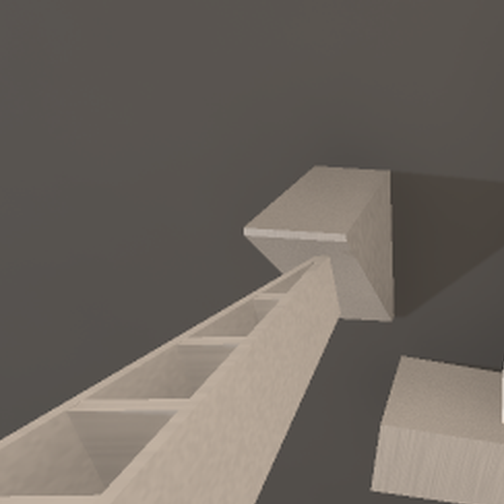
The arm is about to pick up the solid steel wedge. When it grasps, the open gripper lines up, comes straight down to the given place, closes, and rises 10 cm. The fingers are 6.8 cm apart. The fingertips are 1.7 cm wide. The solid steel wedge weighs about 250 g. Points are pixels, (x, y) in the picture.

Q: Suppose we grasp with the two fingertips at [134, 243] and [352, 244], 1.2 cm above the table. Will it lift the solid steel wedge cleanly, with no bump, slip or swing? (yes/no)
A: no
